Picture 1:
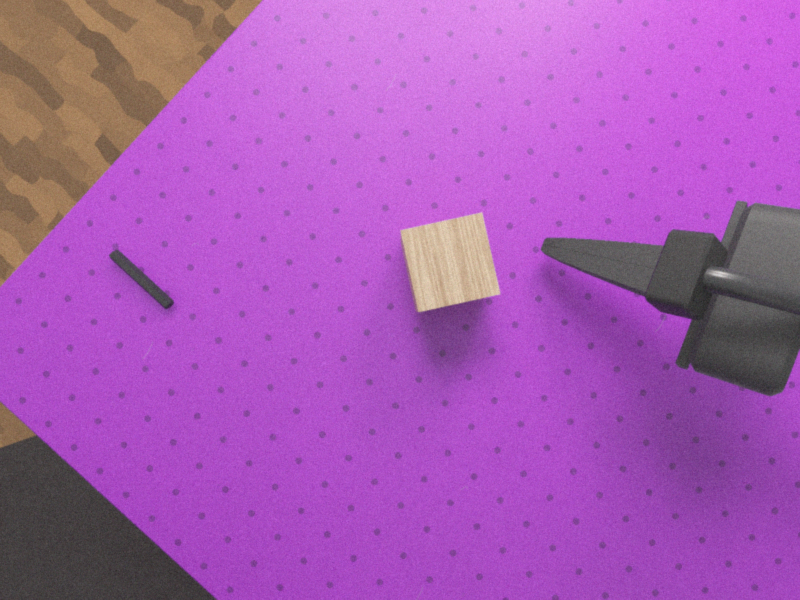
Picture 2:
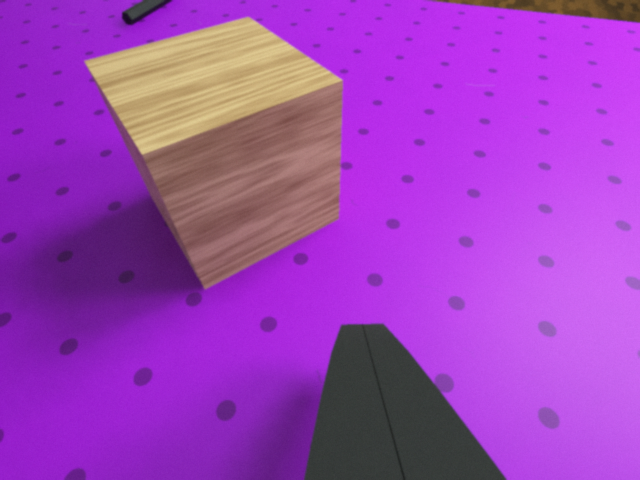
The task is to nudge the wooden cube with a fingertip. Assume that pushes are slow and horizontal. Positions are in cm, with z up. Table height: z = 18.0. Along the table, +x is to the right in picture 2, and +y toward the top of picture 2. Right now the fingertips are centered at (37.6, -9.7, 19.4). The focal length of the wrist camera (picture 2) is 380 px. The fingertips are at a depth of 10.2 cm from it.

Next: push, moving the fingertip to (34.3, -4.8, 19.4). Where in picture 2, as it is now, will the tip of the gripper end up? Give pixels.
(256, 206)

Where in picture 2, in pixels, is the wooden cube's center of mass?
(227, 149)

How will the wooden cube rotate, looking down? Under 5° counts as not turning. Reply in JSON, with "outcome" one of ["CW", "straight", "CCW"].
{"outcome": "straight"}
